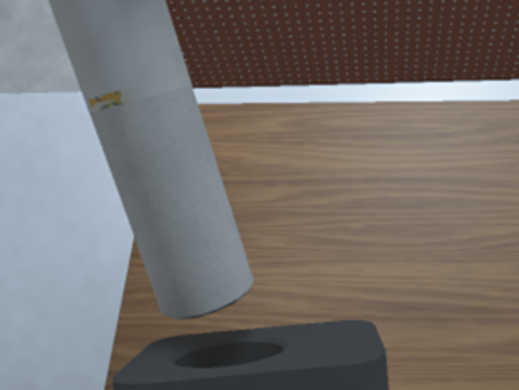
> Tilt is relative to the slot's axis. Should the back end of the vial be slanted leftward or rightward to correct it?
It should be slanted rightward.
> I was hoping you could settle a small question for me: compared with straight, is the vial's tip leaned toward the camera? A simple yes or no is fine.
No
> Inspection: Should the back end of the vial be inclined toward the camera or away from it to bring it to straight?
The back end should be inclined 12° away from the camera.
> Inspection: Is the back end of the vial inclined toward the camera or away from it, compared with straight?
The back end is inclined 12° toward the camera.
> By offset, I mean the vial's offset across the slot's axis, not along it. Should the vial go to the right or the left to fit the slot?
It should go to the right.
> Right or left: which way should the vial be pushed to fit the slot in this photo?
It should be pushed to the right.
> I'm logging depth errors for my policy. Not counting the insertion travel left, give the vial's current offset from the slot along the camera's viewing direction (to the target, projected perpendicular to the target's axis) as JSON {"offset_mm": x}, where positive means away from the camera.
{"offset_mm": 11.3}
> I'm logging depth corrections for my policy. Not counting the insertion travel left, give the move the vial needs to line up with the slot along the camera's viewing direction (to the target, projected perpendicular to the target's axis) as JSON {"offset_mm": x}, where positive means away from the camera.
{"offset_mm": -11.3}
